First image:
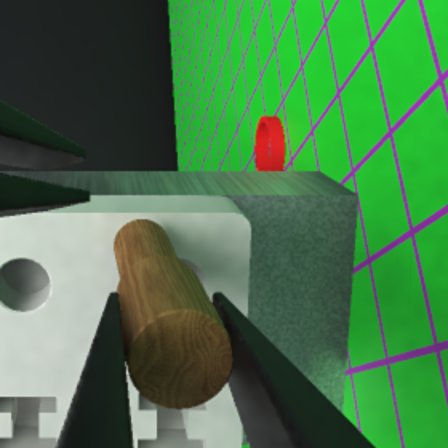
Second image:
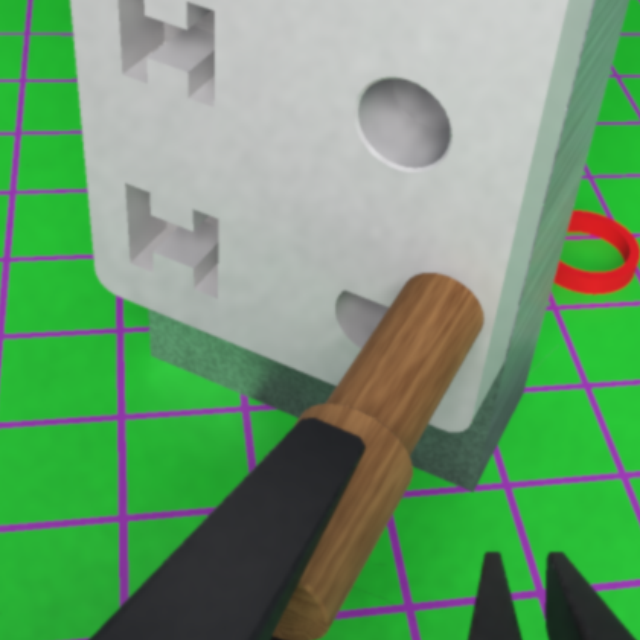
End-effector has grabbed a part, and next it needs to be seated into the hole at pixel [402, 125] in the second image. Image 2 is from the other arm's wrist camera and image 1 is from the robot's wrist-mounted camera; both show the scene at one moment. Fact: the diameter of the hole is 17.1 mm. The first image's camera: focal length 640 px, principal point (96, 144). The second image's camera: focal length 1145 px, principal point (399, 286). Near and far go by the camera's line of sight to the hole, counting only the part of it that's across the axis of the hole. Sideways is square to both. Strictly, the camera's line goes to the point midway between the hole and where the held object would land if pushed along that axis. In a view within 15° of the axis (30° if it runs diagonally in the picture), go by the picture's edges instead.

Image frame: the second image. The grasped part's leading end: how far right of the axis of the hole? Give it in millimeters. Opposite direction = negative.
25
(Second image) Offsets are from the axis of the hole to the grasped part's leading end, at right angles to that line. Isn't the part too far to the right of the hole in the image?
Yes
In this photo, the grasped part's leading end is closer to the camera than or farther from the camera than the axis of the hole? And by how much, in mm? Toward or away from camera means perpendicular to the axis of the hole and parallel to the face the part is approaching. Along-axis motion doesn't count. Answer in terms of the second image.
Farther, 29 mm
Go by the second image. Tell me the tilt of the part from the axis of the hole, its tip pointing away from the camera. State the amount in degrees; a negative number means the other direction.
-2
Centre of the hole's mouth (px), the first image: (22, 286)
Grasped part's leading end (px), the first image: (141, 245)
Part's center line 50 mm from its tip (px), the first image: (166, 319)
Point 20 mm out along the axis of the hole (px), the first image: (14, 314)
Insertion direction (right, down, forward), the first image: [0.00, -0.17, 0.99]
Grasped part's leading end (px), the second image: (442, 307)
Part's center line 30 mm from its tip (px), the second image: (374, 418)
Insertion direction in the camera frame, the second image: [0.41, -0.58, 0.71]
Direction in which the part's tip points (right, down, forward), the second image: [0.41, -0.61, 0.68]
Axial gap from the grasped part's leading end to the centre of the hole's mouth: 1 mm
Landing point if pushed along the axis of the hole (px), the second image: (443, 306)
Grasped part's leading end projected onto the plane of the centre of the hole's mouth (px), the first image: (141, 245)
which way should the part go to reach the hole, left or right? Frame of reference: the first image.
left
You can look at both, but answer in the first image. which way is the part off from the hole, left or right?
right
